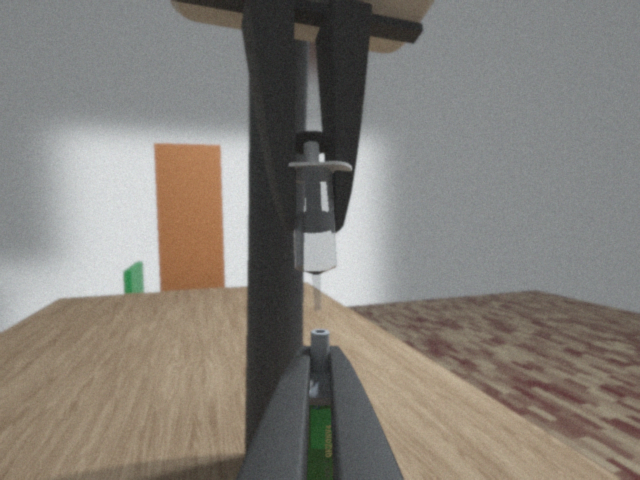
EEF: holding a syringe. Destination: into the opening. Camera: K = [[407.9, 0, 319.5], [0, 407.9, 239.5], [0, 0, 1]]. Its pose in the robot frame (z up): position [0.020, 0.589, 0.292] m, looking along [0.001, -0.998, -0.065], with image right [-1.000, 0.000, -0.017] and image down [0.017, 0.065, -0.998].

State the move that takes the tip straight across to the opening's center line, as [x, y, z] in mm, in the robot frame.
[-0.9, 2.7, 0.0]

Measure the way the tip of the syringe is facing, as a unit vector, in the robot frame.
[-0.03, 0.31, -0.95]

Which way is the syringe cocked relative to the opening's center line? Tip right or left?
right

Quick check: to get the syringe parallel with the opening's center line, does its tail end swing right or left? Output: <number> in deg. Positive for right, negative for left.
2.4

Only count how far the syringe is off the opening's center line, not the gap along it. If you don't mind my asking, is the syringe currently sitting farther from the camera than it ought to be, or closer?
farther

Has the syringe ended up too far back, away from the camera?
Yes

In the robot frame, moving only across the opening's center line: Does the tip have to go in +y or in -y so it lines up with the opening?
+y

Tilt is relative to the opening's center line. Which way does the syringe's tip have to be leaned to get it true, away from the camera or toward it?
Away

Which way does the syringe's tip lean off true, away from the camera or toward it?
Toward

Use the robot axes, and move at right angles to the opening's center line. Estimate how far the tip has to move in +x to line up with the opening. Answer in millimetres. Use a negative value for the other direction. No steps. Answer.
-1
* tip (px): (317, 310)
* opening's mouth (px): (320, 331)
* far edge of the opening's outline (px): (319, 329)
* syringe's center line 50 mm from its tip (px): (313, 201)
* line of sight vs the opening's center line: 73.3°
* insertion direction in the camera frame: [0.00, 1.00, 0.07]
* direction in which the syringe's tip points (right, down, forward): [0.04, 0.97, -0.24]
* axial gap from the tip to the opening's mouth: 8 mm
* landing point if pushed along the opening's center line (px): (317, 329)
